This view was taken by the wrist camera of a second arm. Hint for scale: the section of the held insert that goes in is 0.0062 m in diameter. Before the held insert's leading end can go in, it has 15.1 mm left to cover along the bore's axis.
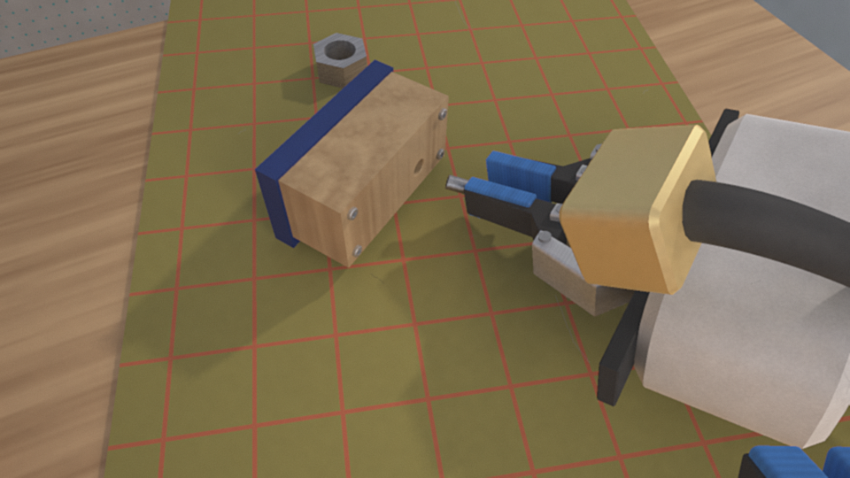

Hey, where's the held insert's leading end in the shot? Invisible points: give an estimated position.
(447, 181)
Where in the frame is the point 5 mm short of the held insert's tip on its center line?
(458, 185)
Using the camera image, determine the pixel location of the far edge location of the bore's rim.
(421, 168)
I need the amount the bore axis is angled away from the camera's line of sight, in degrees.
69
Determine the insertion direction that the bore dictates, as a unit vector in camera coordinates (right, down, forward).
[-0.85, -0.44, 0.30]
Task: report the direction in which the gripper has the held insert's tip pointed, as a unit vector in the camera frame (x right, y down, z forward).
[-0.96, -0.26, -0.11]
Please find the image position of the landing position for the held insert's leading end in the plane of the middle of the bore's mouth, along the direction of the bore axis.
(416, 167)
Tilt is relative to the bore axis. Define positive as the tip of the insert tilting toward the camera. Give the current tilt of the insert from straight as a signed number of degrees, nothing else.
25
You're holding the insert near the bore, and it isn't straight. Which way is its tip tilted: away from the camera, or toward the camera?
toward
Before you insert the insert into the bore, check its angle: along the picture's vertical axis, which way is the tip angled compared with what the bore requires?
Down
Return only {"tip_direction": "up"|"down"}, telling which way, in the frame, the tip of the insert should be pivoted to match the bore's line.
{"tip_direction": "up"}
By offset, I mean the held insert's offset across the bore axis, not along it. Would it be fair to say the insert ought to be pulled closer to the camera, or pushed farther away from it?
pushed
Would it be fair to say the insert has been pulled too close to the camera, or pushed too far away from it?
pulled
